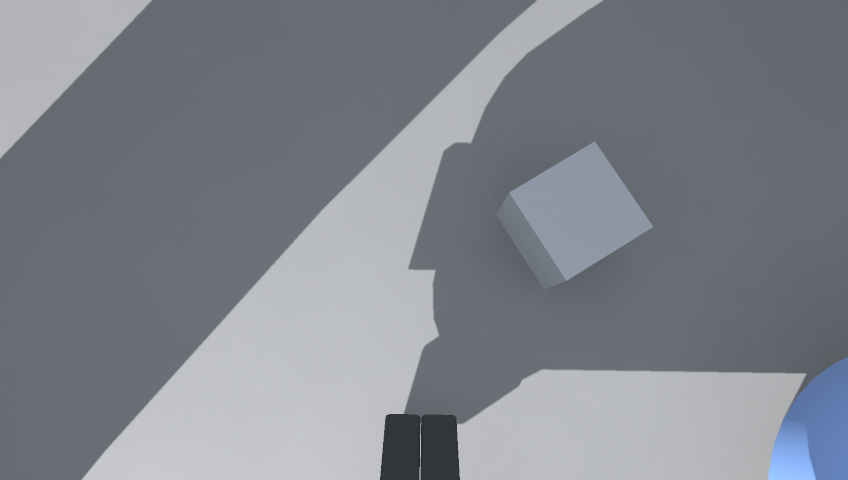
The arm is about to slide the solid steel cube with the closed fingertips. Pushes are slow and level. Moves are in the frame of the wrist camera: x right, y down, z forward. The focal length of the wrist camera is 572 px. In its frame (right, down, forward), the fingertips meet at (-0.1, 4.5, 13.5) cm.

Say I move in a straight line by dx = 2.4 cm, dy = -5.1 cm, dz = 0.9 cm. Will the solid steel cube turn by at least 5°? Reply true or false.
true
